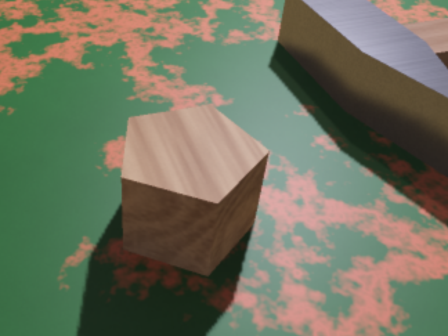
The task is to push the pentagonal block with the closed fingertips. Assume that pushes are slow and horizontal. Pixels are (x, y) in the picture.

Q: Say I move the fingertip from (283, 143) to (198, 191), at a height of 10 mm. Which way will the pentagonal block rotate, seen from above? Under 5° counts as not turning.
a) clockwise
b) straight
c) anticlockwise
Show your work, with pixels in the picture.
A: In the picture, it goes mostly left.
The center of mass is at (186, 185). Projected to the push's height, it's at (185, 198).
The push's line passes through the center of mass.
Pushing left, through the center of mass, slides it with almost no turn.
Answer: b
